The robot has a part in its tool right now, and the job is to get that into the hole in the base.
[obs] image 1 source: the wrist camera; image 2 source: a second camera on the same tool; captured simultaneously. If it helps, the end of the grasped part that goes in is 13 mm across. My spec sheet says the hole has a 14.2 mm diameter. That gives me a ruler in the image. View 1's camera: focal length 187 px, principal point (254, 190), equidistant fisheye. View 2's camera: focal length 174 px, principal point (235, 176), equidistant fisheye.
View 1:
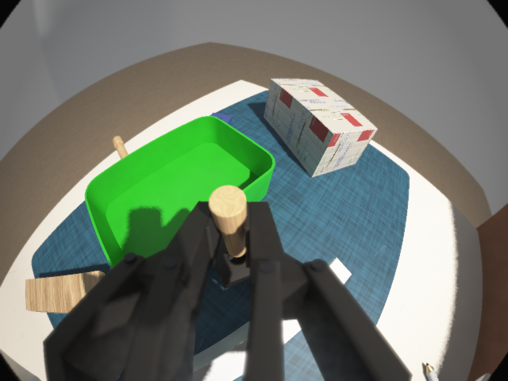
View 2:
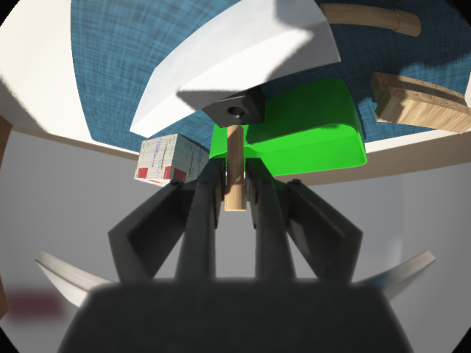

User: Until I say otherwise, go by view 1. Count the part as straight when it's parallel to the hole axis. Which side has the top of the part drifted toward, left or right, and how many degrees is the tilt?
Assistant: Left, 5°
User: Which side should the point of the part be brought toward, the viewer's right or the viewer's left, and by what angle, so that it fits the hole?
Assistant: The viewer's left, 5°
